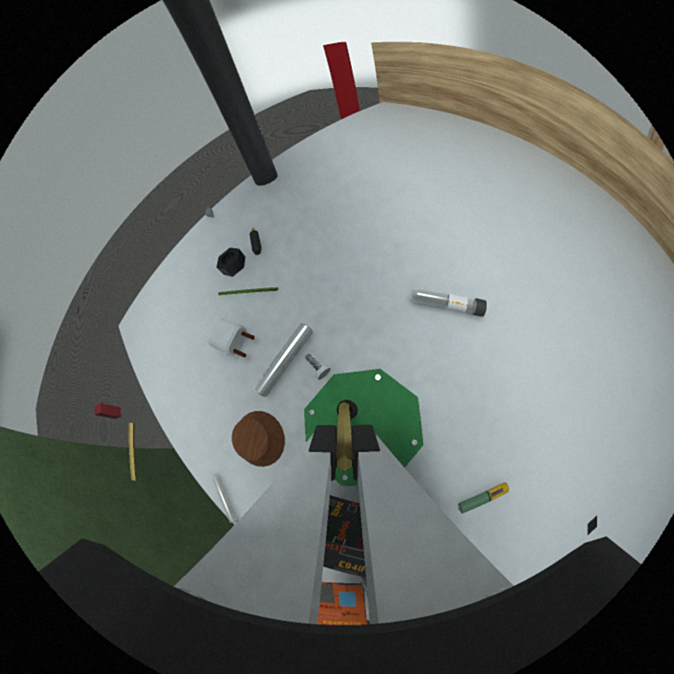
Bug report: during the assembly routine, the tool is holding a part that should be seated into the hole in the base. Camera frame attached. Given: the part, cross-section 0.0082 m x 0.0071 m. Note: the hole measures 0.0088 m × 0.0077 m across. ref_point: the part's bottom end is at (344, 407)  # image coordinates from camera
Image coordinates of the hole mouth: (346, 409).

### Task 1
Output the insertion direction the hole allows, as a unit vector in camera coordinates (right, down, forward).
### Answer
[0.19, 0.35, 0.92]
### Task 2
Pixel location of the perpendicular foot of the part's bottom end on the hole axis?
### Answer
(345, 409)
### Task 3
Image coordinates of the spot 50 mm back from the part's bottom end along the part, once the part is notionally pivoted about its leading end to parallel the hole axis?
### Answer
(329, 401)
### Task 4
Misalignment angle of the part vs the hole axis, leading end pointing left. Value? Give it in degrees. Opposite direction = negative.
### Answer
8.4
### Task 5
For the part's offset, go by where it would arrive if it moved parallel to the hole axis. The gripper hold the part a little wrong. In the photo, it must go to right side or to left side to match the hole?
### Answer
Right side
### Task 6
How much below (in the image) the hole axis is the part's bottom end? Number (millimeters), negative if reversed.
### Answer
-1.7
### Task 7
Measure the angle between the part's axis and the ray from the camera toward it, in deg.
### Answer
17.5°
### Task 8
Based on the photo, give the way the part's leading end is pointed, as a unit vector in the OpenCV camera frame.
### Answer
[0.03, -0.01, 1.00]
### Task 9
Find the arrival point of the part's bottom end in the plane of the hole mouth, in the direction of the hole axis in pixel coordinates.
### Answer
(344, 407)
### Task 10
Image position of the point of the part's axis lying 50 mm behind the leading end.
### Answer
(344, 434)
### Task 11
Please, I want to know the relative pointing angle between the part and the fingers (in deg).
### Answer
0.0°
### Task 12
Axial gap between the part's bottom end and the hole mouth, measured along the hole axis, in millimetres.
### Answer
Can't tell exactly when looking along the axis: probably 0 to 9 mm. A side view would settle it.
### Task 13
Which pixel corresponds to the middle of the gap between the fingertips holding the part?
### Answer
(344, 438)
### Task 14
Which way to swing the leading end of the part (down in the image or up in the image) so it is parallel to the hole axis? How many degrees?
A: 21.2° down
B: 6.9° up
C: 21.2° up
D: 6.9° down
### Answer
A
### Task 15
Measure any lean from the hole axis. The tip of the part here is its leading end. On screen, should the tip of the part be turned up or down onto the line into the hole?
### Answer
down
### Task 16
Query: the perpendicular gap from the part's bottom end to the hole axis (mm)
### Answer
2.2 mm
